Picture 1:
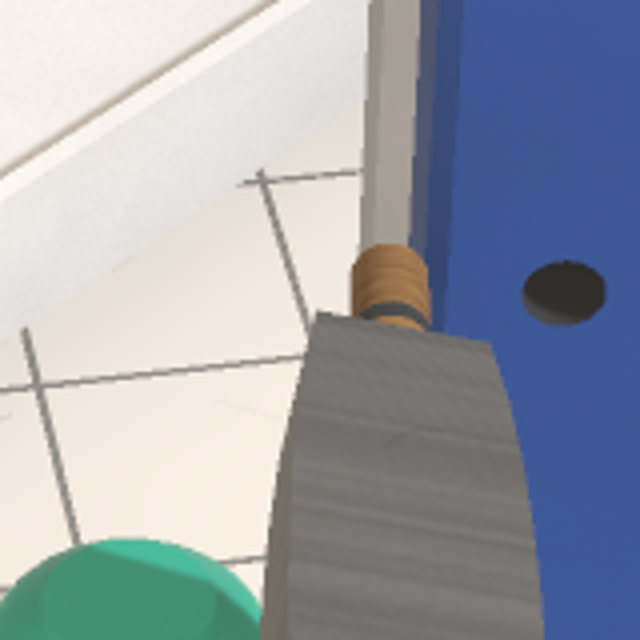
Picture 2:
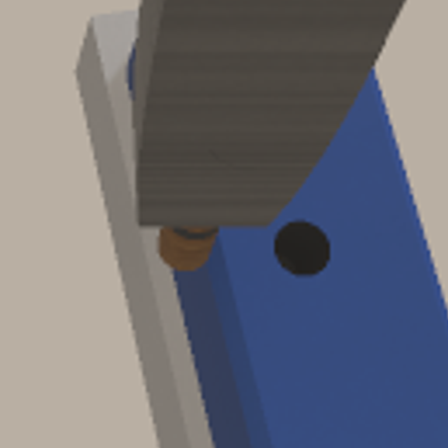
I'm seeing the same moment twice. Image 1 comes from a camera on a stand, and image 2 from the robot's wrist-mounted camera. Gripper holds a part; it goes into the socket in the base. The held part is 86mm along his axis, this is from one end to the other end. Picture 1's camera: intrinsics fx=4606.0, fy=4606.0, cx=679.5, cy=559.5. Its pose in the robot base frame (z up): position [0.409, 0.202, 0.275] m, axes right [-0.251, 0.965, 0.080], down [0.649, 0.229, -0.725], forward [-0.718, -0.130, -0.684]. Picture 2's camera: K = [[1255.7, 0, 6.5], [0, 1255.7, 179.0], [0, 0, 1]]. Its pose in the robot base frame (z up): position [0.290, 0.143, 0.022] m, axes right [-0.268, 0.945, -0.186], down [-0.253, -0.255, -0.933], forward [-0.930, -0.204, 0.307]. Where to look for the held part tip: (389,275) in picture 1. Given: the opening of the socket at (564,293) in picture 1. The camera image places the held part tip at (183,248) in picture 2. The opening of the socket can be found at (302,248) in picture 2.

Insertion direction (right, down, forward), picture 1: [-0.09, -0.69, 0.72]

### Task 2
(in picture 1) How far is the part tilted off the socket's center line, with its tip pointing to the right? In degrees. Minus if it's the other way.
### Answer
+1
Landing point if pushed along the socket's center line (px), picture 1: (388,270)

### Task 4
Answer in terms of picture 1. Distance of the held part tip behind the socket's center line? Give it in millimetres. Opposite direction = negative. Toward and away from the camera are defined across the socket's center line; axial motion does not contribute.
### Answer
-3.7

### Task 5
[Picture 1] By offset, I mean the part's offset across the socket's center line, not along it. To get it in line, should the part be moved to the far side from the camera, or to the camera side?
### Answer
To the far side from the camera, 3.7 mm.
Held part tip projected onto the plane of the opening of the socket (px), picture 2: (182,249)
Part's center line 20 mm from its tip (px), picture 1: (393,421)
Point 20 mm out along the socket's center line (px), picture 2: (361,192)

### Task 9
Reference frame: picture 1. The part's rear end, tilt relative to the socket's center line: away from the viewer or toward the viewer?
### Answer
Toward

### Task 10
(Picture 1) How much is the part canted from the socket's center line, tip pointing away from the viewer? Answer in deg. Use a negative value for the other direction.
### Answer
+9
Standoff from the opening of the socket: 0.5 mm
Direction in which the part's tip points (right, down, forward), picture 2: [0.00, 0.46, 0.89]
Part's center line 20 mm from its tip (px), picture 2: (210,162)
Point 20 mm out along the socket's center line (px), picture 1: (583,473)

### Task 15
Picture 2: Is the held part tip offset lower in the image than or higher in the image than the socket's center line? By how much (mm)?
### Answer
0.3 mm lower

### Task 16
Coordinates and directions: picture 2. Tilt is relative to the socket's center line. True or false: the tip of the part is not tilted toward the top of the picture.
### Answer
True

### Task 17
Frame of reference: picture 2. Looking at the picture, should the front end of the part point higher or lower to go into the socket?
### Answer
higher
